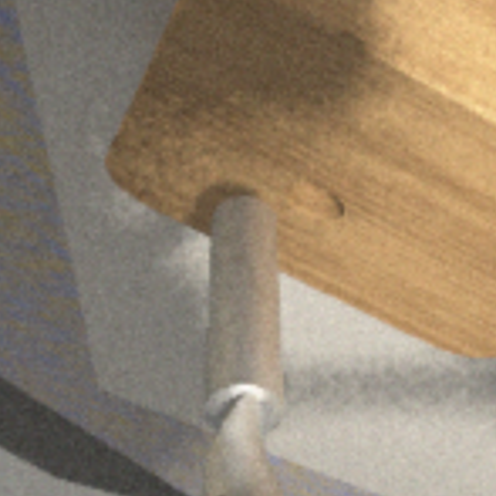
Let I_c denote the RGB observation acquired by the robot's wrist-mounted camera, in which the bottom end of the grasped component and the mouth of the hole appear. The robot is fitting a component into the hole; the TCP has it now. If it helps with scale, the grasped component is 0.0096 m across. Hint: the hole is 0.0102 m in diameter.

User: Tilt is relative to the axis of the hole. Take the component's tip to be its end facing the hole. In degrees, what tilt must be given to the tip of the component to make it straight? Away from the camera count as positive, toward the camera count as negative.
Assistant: -29°
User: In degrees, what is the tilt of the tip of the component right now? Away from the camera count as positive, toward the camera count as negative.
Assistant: +29°
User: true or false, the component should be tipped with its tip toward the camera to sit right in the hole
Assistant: true
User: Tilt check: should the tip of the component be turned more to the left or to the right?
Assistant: right
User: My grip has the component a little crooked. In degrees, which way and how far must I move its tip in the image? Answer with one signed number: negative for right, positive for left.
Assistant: -14°
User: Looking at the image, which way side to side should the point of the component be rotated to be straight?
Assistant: Right
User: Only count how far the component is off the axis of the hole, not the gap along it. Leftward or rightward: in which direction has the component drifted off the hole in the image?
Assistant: Leftward
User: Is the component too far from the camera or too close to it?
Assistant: Too close to the camera, by 5.2 mm.
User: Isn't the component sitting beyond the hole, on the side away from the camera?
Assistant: No
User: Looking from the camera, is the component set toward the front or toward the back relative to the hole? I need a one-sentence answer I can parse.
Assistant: It is set toward the front.
